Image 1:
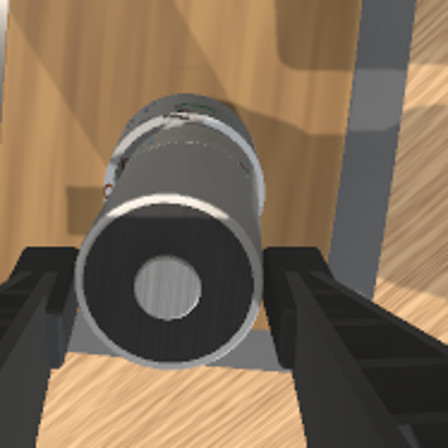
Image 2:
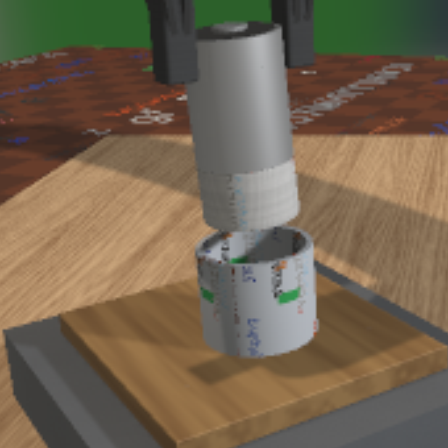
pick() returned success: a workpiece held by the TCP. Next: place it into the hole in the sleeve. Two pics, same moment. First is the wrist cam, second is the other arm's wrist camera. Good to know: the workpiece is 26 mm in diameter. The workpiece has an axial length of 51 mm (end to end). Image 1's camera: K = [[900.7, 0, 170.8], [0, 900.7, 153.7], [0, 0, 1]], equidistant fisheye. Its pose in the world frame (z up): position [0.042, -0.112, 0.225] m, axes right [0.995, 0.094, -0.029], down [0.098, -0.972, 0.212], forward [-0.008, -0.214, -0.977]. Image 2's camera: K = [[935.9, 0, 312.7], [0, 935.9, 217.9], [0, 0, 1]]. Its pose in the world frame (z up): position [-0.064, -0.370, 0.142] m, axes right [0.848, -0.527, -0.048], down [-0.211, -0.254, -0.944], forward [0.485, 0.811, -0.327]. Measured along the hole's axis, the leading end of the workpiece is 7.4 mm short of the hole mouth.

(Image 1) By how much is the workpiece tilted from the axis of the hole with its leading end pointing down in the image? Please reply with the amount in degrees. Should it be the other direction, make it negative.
0
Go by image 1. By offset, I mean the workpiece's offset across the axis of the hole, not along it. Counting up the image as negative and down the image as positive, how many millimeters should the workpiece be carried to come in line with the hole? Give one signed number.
+2.1 mm
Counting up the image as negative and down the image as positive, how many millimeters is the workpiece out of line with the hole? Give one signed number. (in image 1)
-2.1 mm
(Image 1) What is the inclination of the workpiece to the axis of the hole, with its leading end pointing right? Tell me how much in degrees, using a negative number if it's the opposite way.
+3
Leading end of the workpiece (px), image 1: (190, 191)
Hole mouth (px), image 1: (183, 192)
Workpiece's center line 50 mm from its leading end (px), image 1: (167, 285)
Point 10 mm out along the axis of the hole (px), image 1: (183, 206)
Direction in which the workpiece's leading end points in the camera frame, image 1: [0.08, -0.22, 0.97]
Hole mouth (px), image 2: (254, 243)
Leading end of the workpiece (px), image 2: (251, 214)
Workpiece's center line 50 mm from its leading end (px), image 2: (229, 30)
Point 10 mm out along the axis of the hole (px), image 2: (251, 208)
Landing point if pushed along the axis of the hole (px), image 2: (253, 240)
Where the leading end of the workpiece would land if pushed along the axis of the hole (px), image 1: (190, 182)
